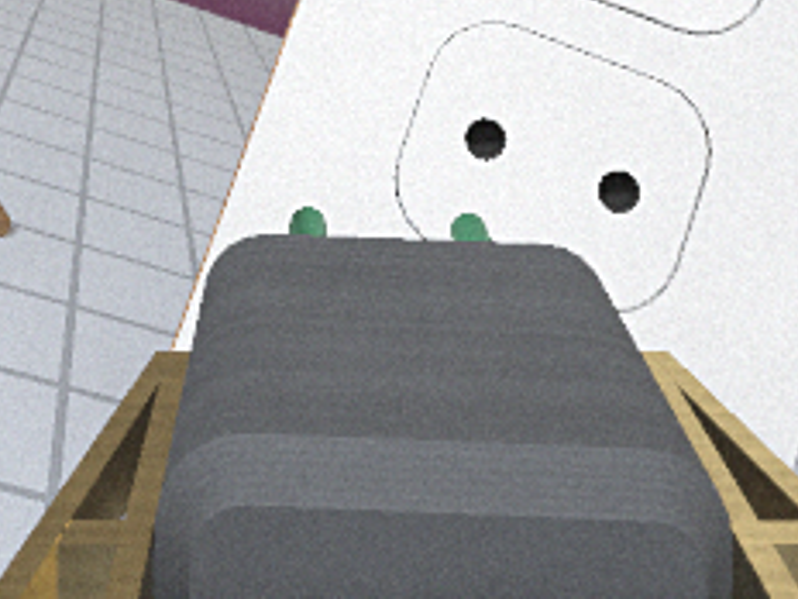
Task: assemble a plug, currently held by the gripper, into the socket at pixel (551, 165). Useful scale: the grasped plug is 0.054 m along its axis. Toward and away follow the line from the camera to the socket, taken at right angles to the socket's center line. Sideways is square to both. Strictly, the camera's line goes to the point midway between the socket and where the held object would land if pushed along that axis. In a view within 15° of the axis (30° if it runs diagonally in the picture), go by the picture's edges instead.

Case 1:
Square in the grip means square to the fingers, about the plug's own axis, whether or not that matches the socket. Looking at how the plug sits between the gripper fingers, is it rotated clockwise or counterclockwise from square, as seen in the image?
Clockwise
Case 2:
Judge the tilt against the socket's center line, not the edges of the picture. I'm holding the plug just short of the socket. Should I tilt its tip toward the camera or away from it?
Away from the camera.
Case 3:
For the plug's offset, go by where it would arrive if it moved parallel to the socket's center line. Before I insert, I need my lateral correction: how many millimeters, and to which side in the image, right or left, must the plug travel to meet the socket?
22.2 mm, right
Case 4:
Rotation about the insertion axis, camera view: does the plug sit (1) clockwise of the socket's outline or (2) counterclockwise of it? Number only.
2
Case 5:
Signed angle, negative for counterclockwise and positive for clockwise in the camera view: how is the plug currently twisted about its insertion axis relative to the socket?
-18°
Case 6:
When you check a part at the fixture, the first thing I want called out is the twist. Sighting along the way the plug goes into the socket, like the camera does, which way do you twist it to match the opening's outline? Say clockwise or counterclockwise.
clockwise
